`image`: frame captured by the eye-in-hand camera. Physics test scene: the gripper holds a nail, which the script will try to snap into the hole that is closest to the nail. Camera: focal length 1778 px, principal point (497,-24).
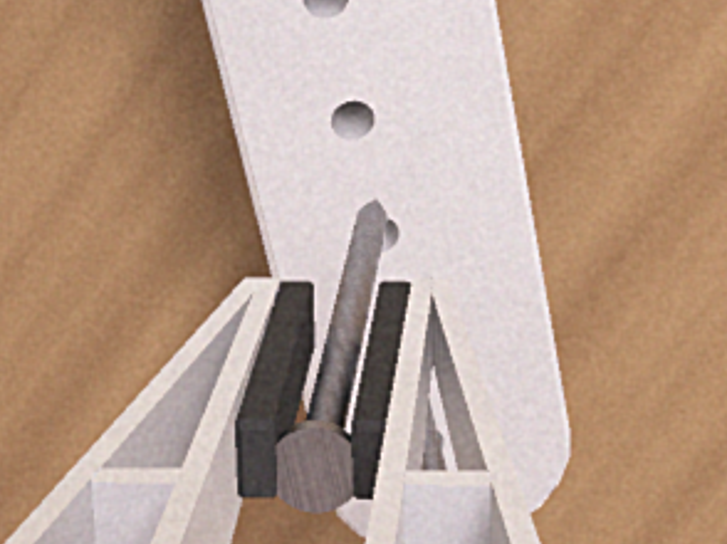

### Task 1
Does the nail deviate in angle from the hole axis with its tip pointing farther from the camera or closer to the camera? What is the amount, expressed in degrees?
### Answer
farther, 11.6 degrees
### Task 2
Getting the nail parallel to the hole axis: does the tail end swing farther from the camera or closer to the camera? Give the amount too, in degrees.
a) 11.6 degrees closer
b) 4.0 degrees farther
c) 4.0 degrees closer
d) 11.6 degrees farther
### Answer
d
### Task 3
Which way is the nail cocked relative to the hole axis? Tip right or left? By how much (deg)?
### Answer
right, 9.8 degrees
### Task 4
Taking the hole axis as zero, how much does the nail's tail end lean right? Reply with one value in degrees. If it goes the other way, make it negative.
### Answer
-9.8
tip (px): (376,200)
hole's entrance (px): (352,120)
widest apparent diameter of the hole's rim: 45 px
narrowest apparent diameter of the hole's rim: 39 px
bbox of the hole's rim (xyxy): [330, 100, 375, 139]
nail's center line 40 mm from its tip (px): (323,432)
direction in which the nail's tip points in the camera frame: [0.02, -0.25, 0.97]
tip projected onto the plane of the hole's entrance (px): (357,123)
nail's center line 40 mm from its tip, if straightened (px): (452,512)
